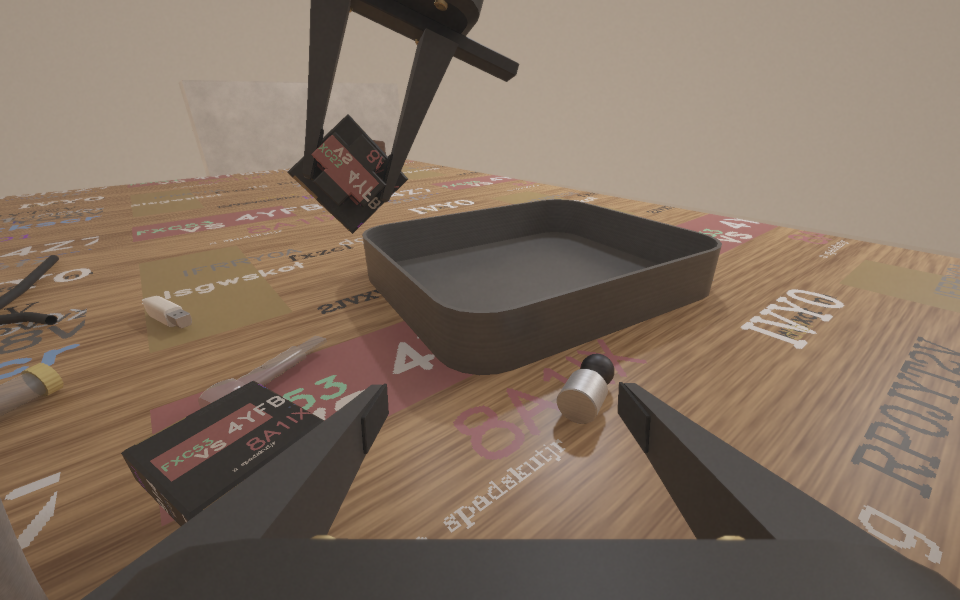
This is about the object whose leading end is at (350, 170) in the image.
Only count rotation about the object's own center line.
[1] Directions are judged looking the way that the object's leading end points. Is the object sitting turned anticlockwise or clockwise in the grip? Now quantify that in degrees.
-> 30° anticlockwise

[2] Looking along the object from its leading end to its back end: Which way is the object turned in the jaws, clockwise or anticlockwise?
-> clockwise

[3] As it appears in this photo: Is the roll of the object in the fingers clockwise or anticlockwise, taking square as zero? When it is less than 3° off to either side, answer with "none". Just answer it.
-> clockwise

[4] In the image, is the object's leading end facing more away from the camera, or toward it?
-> toward
